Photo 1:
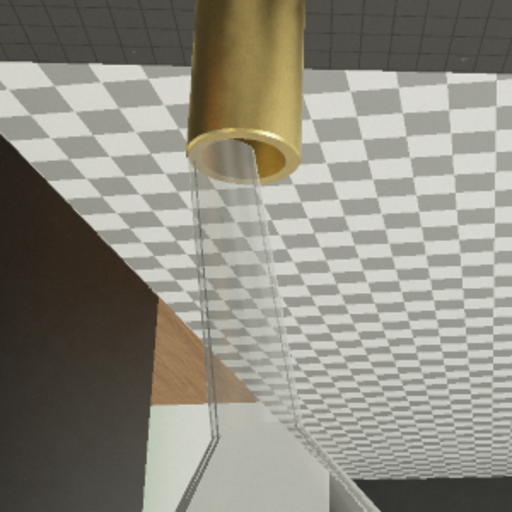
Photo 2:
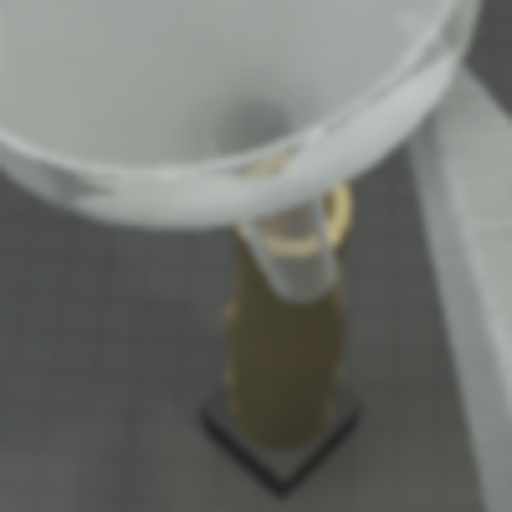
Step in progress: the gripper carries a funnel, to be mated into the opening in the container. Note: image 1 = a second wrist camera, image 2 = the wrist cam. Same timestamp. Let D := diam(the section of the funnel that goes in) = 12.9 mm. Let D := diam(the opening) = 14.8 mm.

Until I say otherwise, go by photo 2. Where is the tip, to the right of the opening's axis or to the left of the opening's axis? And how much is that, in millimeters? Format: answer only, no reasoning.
2.5 mm right
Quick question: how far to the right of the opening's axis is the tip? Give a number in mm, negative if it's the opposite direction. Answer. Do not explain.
2.5
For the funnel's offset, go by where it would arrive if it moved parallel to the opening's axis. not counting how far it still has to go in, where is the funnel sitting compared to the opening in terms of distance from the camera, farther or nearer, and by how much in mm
nearer, 16.6 mm
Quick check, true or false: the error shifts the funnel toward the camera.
True
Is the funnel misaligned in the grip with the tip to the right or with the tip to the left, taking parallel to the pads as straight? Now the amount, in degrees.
9 deg right
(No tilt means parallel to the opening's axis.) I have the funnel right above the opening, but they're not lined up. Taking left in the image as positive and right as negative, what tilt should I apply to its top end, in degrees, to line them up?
-9°
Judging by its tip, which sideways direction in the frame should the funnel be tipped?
Left
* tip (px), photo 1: (221, 156)
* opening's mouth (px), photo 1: (243, 159)
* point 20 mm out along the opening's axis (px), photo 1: (239, 265)
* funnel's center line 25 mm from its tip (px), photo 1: (240, 305)
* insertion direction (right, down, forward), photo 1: [0.00, -0.94, 0.33]
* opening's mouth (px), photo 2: (292, 203)
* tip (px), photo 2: (303, 272)
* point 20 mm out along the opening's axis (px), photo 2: (295, 147)
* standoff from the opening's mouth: 8.5 mm
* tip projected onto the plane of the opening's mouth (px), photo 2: (301, 292)
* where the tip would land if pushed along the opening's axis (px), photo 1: (224, 108)
